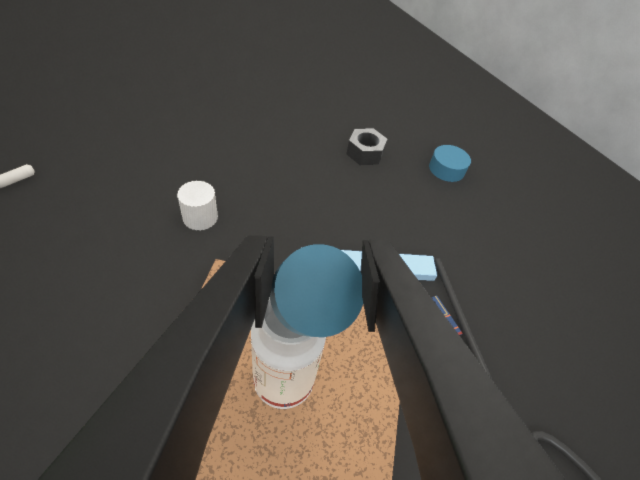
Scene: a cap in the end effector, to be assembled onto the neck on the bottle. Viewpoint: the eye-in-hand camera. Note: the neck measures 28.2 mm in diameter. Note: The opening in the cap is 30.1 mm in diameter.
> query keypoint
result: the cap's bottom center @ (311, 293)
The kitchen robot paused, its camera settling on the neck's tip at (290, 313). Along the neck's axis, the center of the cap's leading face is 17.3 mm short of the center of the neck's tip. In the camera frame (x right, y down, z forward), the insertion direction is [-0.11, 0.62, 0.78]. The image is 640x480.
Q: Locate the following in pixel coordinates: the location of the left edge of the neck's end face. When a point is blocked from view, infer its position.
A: (260, 309)
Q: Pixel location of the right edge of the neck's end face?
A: (321, 317)
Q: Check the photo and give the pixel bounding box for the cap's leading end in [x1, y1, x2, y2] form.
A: [269, 251, 351, 336]
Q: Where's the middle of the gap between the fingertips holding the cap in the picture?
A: (317, 259)
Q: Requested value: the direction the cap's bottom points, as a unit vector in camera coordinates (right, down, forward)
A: [-0.23, 0.20, 0.95]
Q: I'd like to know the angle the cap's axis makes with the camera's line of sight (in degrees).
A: 13 degrees
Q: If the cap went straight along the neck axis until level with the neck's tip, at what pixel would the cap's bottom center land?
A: (308, 313)
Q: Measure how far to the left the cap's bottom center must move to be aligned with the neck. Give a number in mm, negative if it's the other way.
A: +8
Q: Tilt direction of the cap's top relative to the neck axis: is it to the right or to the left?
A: Right
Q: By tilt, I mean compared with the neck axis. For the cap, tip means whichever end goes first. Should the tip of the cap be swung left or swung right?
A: It should be swung right.
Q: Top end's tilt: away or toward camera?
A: toward
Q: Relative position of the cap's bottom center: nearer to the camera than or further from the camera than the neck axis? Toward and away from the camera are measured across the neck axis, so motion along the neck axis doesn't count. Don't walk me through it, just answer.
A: Further
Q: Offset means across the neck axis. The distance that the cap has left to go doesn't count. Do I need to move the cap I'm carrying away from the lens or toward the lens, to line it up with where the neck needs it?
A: I need to move it toward the lens.
